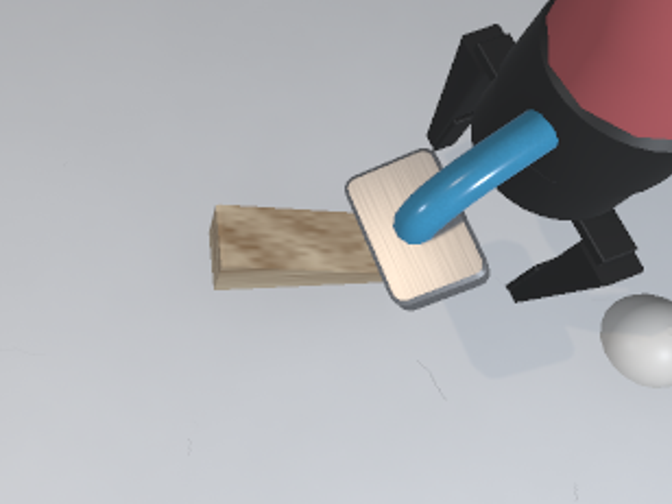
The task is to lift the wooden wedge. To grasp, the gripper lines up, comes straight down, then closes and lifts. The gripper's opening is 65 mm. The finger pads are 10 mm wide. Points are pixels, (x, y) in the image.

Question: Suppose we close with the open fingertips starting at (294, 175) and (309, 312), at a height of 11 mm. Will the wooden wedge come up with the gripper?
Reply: Yes
